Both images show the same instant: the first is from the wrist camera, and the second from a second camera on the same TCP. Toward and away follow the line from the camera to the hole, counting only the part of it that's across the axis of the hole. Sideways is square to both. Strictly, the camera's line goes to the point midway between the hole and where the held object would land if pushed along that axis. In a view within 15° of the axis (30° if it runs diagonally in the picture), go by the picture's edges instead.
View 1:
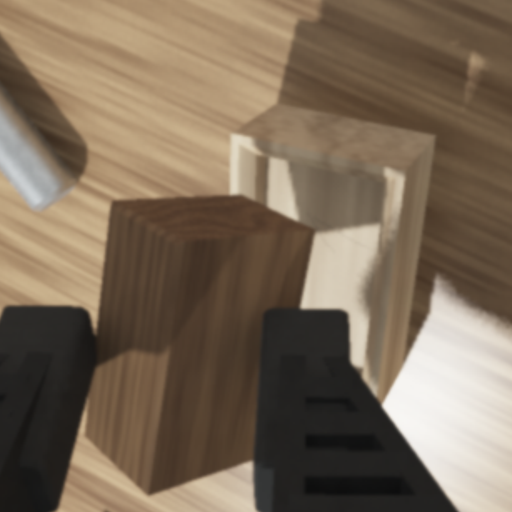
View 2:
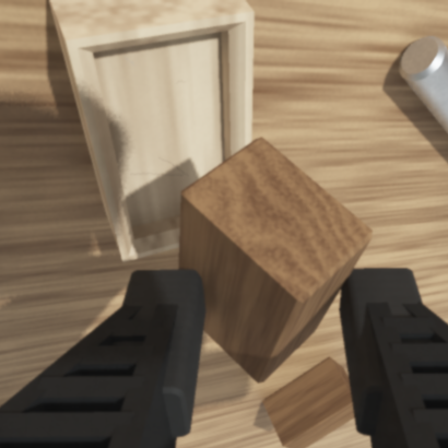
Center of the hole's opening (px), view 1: (305, 286)
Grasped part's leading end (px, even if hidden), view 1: (260, 324)
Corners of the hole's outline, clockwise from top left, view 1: (250, 158), (380, 187), (356, 401), (244, 367)
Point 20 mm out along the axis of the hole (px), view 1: (248, 353)
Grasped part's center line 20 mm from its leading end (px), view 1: (134, 347)
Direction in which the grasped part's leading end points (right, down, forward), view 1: [0.70, -0.09, 0.71]
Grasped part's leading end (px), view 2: (211, 229)
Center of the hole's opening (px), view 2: (178, 155)
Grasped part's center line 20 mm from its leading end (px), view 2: (304, 314)
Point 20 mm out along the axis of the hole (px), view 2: (218, 235)
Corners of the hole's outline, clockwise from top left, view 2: (95, 59), (233, 36), (235, 220), (136, 246)
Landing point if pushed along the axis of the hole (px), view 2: (180, 166)
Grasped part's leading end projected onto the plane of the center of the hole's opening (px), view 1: (306, 272)
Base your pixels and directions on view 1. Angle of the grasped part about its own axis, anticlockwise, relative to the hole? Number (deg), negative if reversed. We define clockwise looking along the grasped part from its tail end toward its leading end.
1
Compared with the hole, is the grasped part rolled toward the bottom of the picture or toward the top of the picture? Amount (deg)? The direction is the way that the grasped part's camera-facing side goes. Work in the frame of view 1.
Up, 1 degree
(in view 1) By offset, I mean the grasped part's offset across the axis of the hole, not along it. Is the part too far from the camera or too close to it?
Too close to the camera, by 2.0 mm.
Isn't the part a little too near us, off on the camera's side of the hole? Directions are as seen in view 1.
Yes
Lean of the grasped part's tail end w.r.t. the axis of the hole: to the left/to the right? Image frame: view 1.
Left
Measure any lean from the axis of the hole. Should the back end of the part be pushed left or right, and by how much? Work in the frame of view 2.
Left, 20°
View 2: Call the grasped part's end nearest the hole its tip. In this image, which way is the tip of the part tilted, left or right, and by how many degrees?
Left, 20 degrees
